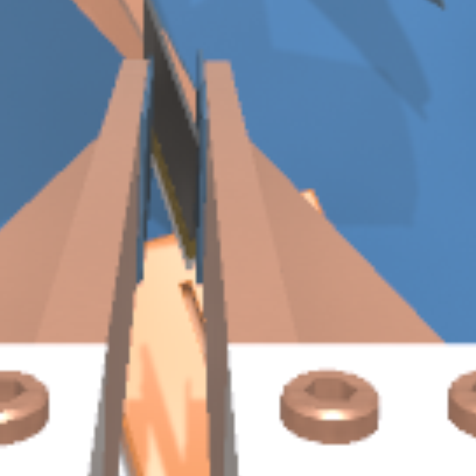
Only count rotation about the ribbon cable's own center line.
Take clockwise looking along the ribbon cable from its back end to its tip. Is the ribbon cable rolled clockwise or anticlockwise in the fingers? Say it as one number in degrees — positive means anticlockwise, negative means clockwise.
+19
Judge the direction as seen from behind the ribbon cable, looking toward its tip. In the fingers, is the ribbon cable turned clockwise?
no
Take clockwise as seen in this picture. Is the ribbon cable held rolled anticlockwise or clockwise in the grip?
anticlockwise
